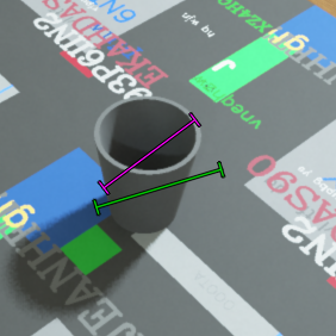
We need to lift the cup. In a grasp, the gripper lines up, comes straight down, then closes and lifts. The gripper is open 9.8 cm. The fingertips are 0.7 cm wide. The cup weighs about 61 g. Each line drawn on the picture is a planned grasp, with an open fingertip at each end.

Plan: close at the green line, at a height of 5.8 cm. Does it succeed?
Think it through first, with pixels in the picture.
Open fingertips: (96, 207) and (221, 169)
Way in: clear.
The fingers overlap it by 2.7 cm from their tips.
They meet a corner or a slope.
That's too steep for friction to hold.
Answer: No
